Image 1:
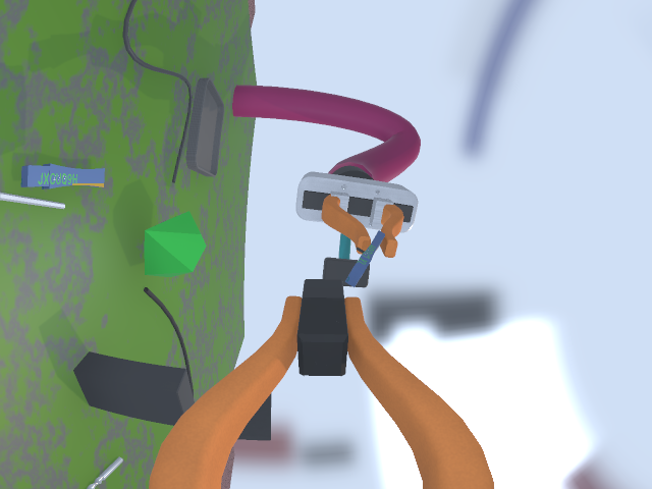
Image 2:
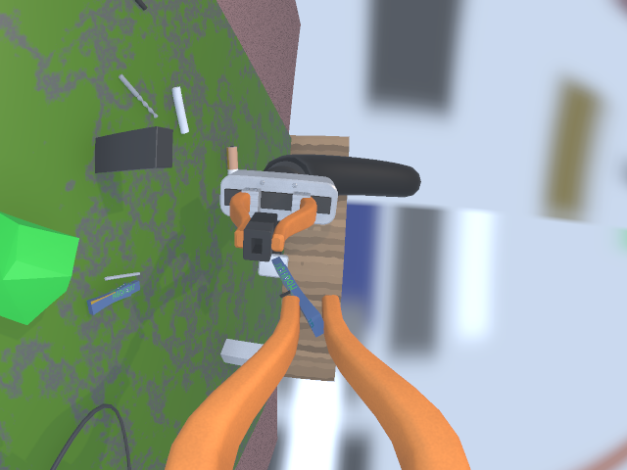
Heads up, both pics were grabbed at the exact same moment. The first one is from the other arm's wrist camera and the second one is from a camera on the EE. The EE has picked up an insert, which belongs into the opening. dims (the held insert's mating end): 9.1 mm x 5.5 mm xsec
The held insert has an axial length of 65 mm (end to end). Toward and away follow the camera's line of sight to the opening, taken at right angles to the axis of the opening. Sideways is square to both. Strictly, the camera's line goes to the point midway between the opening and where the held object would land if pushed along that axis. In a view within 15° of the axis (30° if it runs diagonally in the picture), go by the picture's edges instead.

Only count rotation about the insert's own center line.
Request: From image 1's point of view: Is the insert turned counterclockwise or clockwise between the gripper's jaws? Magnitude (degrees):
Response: Clockwise, 17.7°
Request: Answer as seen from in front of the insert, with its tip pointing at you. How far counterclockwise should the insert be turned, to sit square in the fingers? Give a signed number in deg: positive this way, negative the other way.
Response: 17.7
